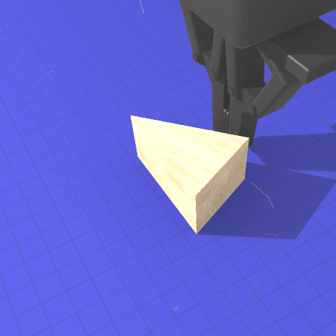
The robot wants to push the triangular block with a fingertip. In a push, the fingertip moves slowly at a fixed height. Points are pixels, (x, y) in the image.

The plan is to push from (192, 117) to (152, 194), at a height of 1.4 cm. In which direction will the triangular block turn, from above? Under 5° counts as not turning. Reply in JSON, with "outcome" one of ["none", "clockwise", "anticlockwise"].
{"outcome": "anticlockwise"}
